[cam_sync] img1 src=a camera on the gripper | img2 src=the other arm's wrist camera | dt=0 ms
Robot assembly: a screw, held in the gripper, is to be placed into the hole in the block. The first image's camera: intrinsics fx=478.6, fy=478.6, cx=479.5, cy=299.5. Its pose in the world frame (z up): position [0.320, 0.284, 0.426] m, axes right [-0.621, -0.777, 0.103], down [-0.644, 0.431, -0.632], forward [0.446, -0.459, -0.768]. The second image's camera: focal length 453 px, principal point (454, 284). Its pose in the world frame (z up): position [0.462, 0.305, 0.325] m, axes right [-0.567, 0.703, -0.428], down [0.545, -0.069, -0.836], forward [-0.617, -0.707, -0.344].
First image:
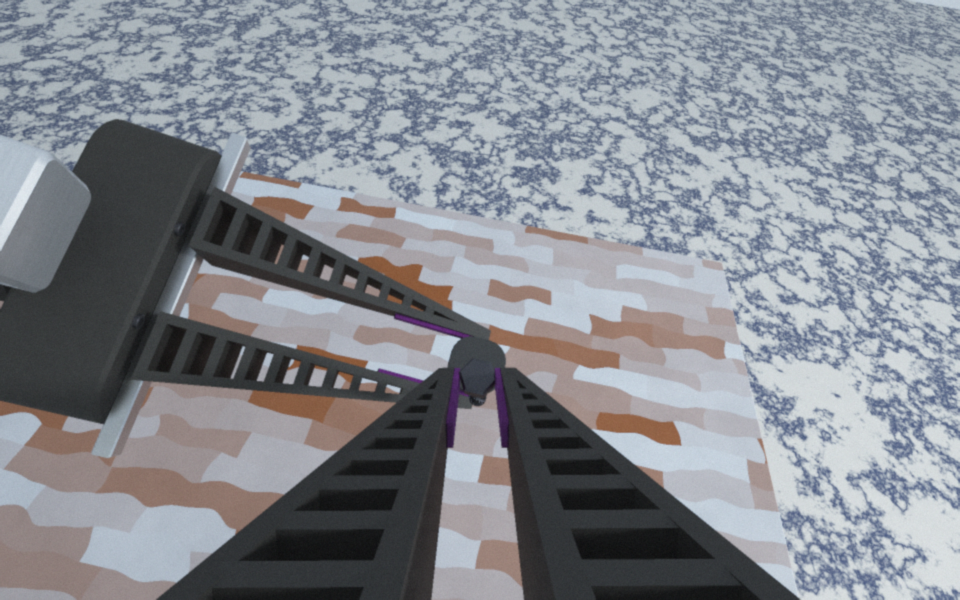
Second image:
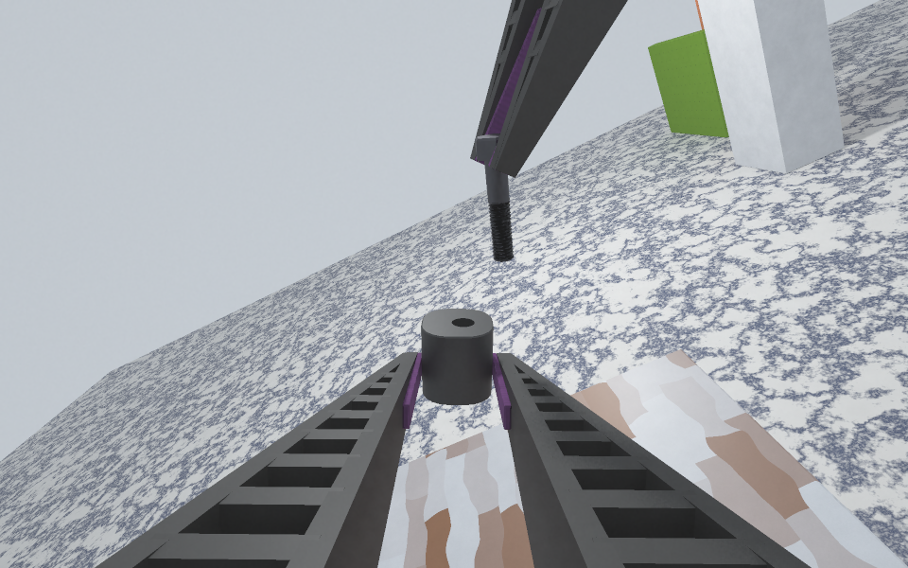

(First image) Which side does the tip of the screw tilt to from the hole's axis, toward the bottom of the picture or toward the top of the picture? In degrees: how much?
8° down
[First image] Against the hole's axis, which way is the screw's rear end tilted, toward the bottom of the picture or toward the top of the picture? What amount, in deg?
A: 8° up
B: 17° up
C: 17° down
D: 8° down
A
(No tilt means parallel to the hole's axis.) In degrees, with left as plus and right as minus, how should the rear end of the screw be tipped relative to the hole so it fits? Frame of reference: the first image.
-4°
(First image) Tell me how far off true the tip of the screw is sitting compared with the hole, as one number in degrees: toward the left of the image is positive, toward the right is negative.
-4°
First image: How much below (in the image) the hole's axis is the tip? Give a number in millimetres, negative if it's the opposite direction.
11.6
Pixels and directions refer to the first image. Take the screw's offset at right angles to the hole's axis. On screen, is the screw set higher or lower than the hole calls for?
lower
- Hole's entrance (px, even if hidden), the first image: (474, 368)
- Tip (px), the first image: (477, 397)
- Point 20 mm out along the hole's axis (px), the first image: (478, 362)
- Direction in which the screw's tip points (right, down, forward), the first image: [0.00, 0.37, 0.93]
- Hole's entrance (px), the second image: (463, 322)
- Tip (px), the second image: (503, 258)
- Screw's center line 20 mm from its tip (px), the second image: (497, 187)
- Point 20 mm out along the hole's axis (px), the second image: (463, 255)
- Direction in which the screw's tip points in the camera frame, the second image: [0.12, 0.91, 0.40]
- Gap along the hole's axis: 18.4 mm
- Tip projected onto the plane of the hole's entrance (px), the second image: (501, 318)
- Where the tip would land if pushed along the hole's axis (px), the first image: (474, 399)
